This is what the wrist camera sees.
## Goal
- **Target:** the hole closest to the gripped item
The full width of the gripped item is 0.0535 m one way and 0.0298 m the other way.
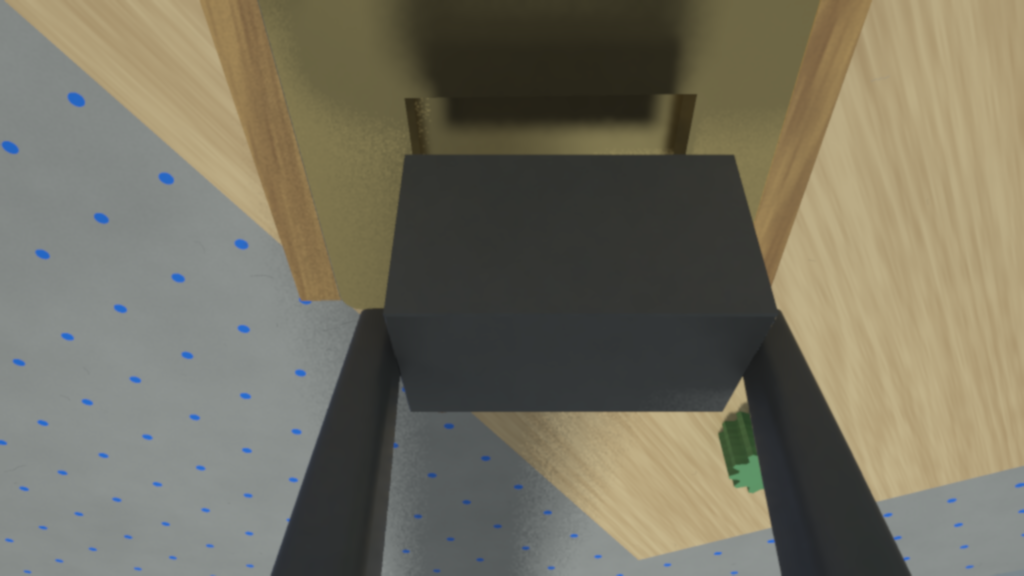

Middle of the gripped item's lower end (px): (563, 215)
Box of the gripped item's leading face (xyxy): [404, 153, 733, 266]
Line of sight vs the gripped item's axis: 48 deg

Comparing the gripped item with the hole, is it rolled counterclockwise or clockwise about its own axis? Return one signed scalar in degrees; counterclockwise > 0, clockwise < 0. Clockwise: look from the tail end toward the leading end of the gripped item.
-1
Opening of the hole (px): (548, 165)

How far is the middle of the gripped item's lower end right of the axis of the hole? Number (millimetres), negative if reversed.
2
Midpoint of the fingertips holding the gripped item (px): (569, 317)

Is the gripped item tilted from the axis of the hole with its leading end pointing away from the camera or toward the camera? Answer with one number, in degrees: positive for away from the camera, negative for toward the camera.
-9

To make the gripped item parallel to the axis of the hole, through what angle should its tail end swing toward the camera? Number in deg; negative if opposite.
9
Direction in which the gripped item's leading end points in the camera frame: [0.00, -0.81, 0.59]

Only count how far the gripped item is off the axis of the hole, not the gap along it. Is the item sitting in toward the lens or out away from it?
in

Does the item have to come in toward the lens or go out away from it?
out
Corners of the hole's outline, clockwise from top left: (404, 98), (697, 93), (672, 223), (422, 226)
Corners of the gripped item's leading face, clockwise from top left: (404, 153), (733, 153), (694, 266), (424, 266)
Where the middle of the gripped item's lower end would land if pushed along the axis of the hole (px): (558, 157)
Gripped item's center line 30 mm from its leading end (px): (572, 360)

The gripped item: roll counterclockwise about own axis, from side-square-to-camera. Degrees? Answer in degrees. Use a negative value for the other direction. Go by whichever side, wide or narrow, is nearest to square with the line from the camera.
-6
